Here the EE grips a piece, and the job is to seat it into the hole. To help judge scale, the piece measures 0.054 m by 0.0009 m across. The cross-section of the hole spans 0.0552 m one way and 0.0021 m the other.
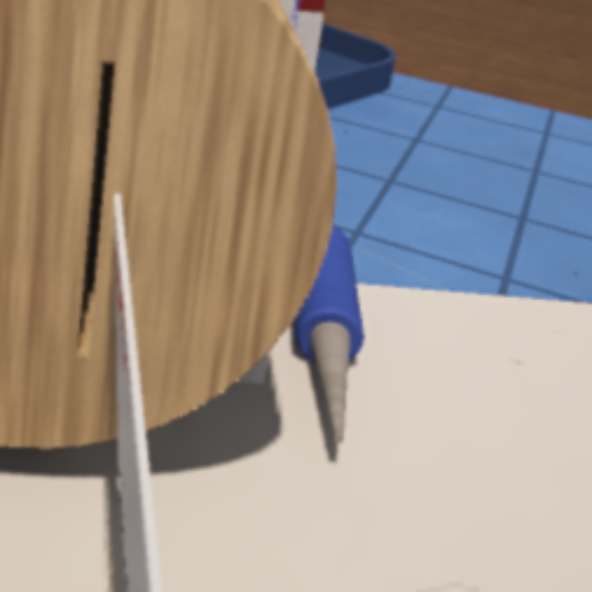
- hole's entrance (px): (95, 217)
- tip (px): (119, 335)
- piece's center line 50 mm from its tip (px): (139, 587)
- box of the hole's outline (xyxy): [76, 63, 115, 355]
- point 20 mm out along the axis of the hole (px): (87, 283)
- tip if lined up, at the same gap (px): (93, 227)
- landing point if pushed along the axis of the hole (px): (119, 323)
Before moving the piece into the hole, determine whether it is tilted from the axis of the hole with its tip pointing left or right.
left
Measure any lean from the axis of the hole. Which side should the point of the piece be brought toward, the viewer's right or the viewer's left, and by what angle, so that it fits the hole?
The viewer's right, 4.7°
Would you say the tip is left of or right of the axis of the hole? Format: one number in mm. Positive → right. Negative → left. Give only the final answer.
+5.7
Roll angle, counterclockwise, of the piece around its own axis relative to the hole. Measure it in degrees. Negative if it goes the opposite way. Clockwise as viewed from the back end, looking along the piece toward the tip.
+5.7
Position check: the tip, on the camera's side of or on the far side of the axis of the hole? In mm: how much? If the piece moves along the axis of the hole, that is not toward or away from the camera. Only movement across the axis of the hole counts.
far side, 20.3 mm
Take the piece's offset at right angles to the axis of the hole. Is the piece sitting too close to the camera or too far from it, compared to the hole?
Too far
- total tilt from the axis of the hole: 4.7 degrees
